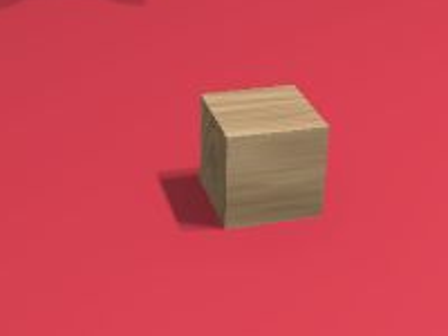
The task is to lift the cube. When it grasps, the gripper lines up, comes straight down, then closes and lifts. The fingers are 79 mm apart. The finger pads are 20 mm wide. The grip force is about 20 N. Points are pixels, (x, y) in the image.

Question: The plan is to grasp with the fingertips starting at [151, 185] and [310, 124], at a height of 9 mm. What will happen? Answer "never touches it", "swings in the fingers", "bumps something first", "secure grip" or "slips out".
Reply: slips out
